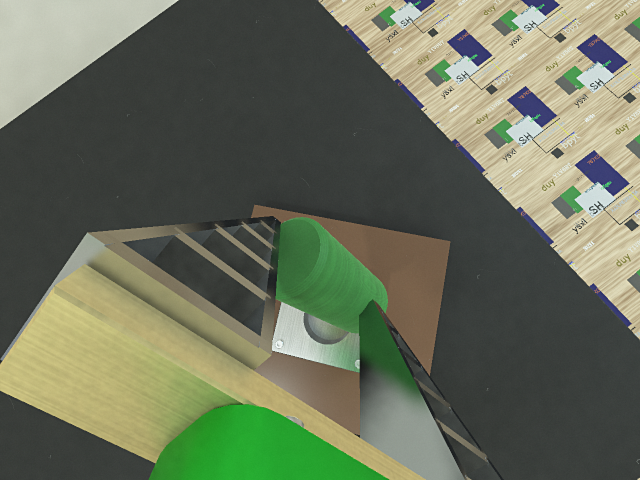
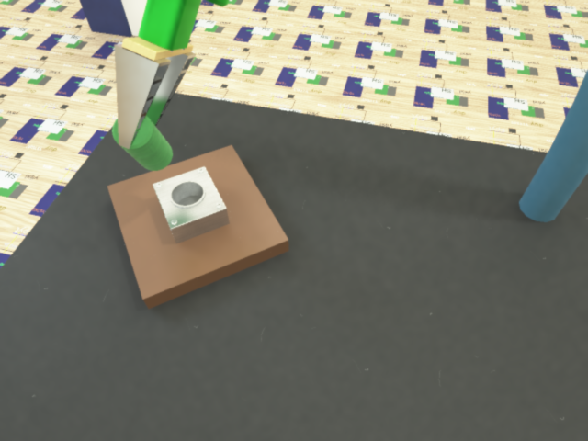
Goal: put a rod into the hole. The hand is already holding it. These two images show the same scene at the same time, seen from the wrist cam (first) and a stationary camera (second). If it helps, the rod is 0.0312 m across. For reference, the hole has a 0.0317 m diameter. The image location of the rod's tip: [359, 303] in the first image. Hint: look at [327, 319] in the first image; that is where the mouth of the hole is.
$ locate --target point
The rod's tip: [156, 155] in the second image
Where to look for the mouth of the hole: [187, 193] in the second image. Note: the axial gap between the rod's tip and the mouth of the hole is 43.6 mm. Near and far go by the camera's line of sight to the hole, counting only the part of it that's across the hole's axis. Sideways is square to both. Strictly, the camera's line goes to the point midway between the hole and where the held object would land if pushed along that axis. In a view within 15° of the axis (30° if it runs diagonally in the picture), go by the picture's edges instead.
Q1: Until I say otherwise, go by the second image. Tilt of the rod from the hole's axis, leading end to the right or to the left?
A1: Right
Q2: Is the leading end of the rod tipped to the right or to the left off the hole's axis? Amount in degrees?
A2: 9° right
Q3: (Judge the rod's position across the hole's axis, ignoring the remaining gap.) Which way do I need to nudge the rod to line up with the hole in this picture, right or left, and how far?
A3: Right, 17 mm
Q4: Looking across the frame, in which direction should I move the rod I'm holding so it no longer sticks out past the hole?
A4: To the right.
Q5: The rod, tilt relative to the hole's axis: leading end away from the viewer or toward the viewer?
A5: Away
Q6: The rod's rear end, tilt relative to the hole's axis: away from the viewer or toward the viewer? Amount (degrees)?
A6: 27° toward
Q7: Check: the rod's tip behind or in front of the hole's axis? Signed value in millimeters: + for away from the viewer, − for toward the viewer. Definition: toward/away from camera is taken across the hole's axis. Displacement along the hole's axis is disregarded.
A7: 16
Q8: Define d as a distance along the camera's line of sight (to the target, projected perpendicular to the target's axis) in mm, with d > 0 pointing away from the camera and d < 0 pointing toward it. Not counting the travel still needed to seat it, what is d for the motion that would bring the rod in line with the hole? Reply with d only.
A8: -16
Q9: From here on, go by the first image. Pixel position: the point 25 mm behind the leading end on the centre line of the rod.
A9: [338, 288]
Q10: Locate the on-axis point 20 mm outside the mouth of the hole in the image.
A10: [324, 321]
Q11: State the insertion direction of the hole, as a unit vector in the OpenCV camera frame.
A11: [0.10, 0.18, 0.98]
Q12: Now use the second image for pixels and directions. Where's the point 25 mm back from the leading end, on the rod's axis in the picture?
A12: [147, 146]
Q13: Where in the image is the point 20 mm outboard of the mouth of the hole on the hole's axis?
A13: [183, 179]
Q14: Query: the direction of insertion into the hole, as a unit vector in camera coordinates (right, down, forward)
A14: [0.01, 0.61, 0.79]
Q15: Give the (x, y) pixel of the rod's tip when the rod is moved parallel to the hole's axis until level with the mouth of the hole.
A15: [167, 187]
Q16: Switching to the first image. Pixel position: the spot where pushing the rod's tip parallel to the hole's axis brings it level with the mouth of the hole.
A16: [358, 301]
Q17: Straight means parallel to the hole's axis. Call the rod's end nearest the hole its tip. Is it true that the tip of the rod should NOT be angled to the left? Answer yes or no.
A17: no
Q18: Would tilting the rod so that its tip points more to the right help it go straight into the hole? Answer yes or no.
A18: no
